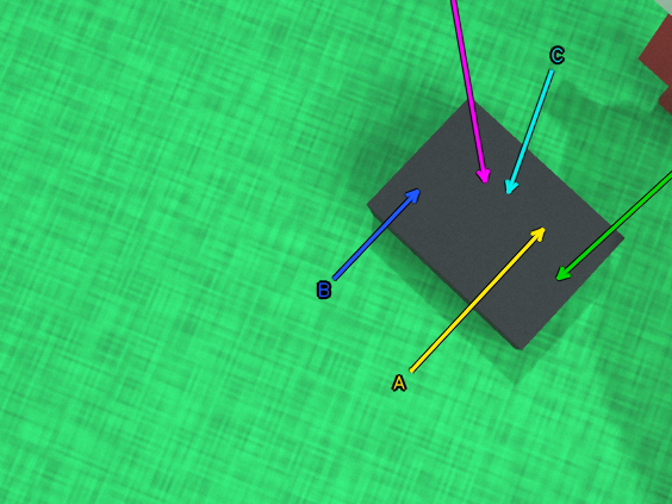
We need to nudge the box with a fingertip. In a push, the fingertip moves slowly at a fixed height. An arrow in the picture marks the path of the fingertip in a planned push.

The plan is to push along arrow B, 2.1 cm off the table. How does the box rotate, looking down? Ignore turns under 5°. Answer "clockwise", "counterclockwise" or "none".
clockwise
